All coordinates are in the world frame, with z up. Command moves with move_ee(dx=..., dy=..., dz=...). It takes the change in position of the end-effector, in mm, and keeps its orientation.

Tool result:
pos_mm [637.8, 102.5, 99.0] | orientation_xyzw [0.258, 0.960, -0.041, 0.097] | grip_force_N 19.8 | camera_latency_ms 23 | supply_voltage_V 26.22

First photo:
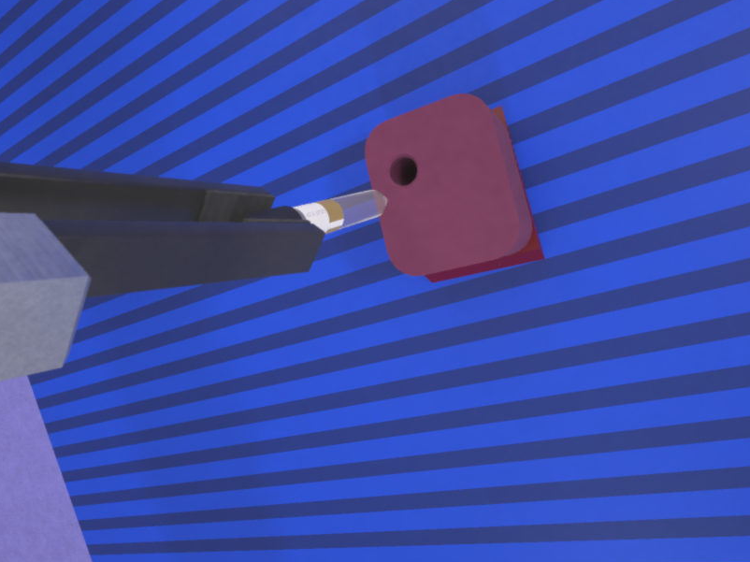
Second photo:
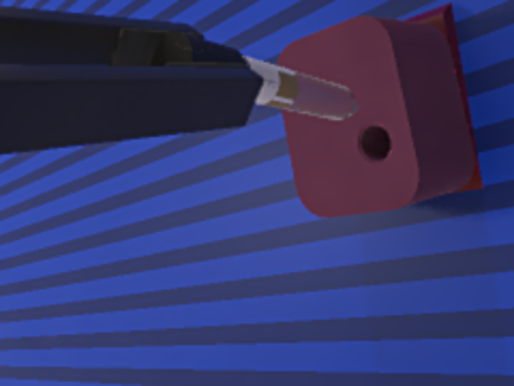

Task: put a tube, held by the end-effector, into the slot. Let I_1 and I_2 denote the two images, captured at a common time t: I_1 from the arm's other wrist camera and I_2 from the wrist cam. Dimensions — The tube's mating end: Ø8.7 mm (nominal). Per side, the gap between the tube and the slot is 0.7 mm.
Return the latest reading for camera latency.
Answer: 23 ms
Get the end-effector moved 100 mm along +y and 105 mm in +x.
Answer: move_ee(dx=105.0, dy=100.0, dz=0.0)
